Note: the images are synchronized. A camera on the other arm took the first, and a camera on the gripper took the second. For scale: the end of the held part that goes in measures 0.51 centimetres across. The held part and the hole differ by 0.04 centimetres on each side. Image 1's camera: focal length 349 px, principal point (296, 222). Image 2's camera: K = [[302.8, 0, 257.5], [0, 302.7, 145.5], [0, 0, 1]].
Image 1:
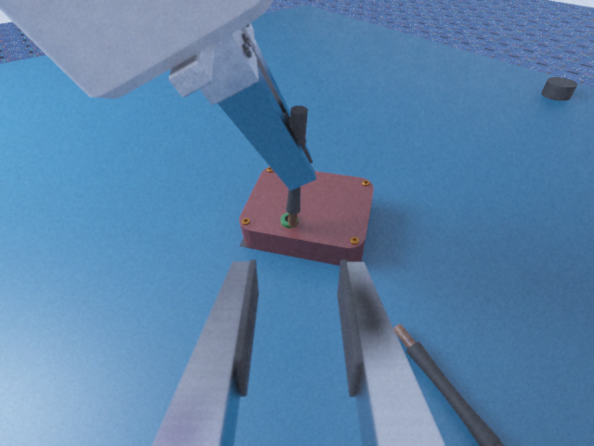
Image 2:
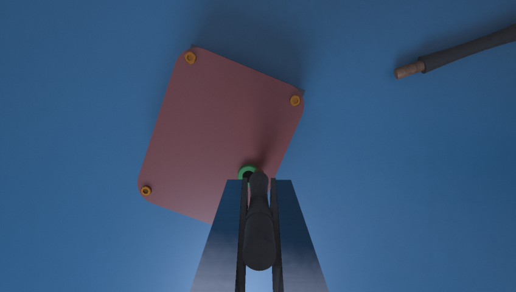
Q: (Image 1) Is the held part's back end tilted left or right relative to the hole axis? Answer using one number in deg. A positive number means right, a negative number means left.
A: +5

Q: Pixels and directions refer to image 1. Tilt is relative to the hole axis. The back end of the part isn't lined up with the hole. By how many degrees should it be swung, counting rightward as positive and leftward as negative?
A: -5°

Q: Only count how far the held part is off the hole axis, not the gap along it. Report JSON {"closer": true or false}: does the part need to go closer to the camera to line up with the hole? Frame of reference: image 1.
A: {"closer": false}

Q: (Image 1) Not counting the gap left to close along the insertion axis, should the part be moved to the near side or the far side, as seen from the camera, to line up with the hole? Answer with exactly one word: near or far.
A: far
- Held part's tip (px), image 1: (292, 223)
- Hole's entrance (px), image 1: (289, 218)
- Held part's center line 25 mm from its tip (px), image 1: (294, 191)
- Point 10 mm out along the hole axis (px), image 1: (288, 206)
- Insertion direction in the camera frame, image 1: [0.04, 0.65, 0.75]
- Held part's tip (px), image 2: (258, 174)
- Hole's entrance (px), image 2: (248, 176)
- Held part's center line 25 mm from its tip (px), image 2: (258, 190)
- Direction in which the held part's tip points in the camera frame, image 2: [0.00, -0.15, 0.99]
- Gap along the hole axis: 0.0004 m
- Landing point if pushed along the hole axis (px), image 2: (258, 173)
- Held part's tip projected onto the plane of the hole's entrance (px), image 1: (292, 224)
